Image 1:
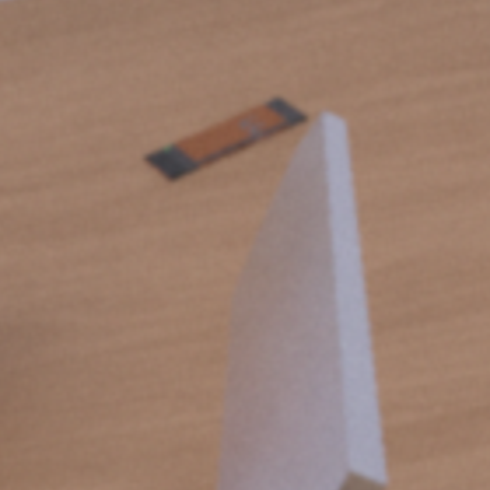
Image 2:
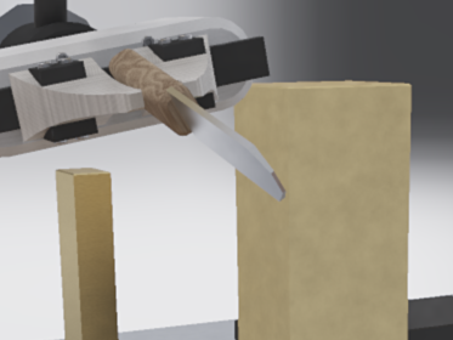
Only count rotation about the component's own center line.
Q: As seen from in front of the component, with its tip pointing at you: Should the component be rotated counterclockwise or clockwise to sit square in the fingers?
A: Clockwise
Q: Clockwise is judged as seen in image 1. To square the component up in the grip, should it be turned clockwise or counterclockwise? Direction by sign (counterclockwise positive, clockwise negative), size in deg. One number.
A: 25.0
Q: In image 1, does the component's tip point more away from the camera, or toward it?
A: Away
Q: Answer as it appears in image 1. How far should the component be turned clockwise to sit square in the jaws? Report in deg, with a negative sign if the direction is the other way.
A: -25.0
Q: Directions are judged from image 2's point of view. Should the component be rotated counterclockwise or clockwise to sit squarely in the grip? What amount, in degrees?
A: Clockwise, 25.0 degrees
